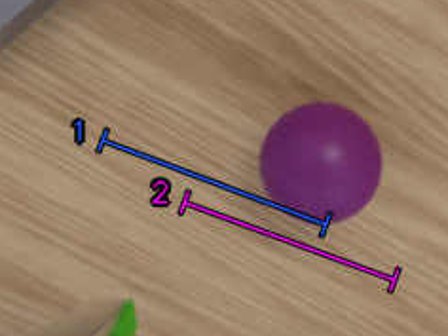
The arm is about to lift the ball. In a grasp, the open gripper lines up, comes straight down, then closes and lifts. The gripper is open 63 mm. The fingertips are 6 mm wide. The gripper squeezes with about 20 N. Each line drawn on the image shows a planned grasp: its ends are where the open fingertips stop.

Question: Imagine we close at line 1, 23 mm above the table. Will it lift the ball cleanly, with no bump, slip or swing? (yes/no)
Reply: no
